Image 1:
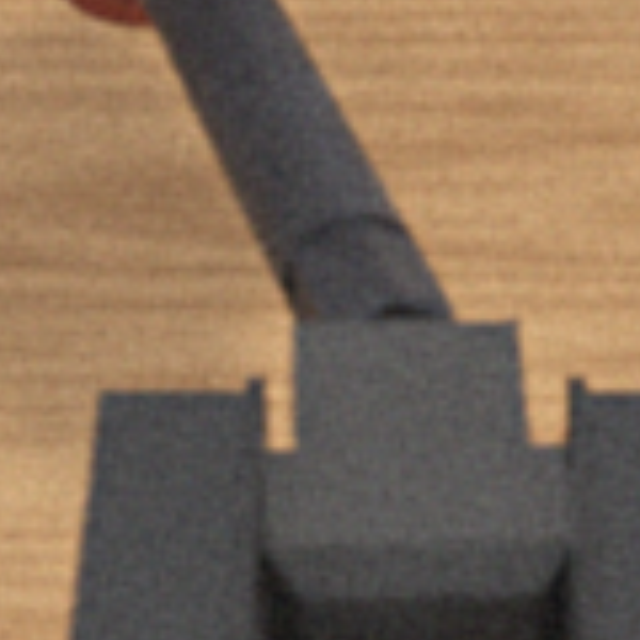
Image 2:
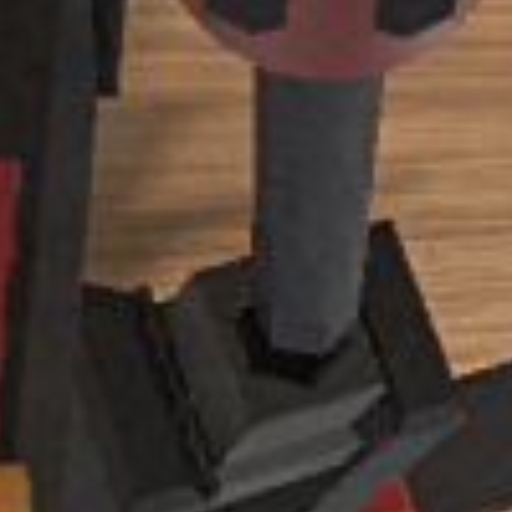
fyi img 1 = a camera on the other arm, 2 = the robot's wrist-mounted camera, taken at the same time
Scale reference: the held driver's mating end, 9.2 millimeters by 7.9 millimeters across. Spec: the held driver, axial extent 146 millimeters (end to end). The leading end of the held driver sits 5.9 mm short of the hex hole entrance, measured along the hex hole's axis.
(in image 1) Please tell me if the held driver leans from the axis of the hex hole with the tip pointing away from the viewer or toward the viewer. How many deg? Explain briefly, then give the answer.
Tip at (395, 358)
30 mm back along its center line: (283, 141)
If it were straight, that would be at (380, 93)
The difference has a component of 35.5 px away from the viewer
At about 12.8 px/mm, that's 35.5 / 12.8 = 2.8 mm
Its rear end leans asin(2.8 / 30) = 5° that way, so its tip points toward the viewer
=> 5 degrees toward

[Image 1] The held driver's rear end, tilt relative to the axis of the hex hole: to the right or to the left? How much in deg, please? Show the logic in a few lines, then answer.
Tip at (395, 358)
30 mm back along its center line: (283, 141)
If it were straight, that would be at (380, 93)
The difference has a component of 100.1 px to the left
At about 14.85 px/mm, that's 100.1 / 14.85 = 6.7 mm
Its rear end leans asin(6.7 / 30) = 13° that way, so its tip points to the right
=> 13 degrees left

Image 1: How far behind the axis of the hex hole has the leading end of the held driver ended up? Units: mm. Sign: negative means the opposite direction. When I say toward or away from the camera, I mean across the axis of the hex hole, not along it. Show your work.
Image 1: tip at (395, 358), hex hole at (404, 418)
Image 2: tip at (304, 308), hex hole at (290, 328)
Let g be the gap along the axis, d the offset away from image 1's camera, and s the offset to the right in image 1
s ≈ -0.3 mm
In image 1 it looks 3.6 mm out along the axis: 0.61 g - 0.8 d = 3.6
In image 2 it looks 2.0 mm out along the axis: 0.39 g + 0.5 d + 0.78 s = 2.0
Solving: g = 5.8 mm, d = -0.1 mm
=> -0.1
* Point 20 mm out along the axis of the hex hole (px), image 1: (392, 226)
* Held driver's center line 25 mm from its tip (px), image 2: (311, 201)
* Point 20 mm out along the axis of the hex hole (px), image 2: (354, 253)
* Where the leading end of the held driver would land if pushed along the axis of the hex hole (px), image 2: (286, 329)
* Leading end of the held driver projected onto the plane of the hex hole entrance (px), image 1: (399, 418)

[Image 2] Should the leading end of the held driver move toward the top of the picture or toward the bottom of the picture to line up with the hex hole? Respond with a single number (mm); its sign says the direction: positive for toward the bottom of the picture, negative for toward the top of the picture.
-0.2

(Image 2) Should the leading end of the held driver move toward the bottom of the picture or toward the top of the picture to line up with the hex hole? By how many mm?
0.2 mm up
